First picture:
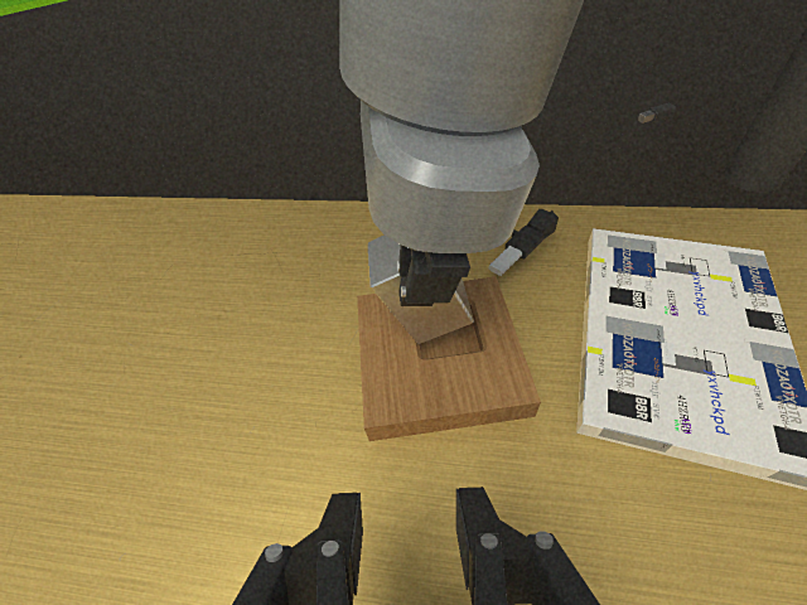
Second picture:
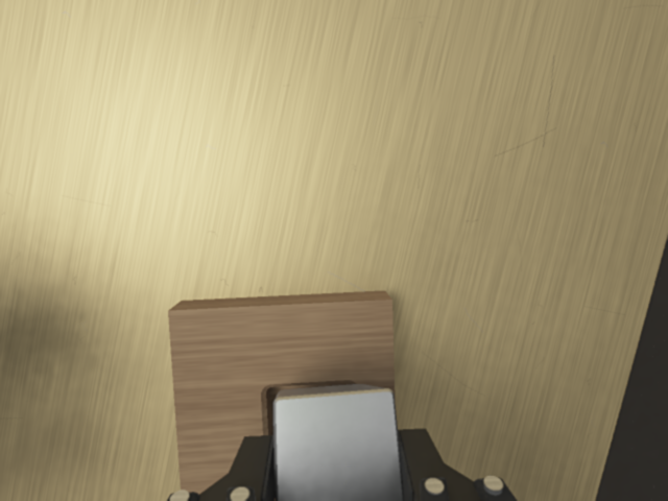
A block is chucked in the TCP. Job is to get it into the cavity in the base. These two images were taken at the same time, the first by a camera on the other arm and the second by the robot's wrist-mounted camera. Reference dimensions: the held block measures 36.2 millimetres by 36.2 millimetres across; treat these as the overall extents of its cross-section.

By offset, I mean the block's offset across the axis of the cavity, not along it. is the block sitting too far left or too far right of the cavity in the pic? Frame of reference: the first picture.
too far left

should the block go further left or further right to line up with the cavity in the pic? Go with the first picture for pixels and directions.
further right

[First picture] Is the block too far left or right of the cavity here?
left

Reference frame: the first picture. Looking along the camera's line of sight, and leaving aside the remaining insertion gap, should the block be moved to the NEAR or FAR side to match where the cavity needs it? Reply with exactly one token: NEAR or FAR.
NEAR

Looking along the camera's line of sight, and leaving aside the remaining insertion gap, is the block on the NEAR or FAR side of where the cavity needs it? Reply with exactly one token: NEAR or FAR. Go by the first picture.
FAR

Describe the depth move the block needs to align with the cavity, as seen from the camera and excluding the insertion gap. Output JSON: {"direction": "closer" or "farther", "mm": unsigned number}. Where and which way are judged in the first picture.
{"direction": "closer", "mm": 4.7}

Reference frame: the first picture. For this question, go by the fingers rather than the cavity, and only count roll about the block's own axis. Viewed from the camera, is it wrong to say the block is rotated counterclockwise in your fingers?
No

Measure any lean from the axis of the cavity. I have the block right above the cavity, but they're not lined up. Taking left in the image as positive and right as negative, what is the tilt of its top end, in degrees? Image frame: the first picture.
22.0°
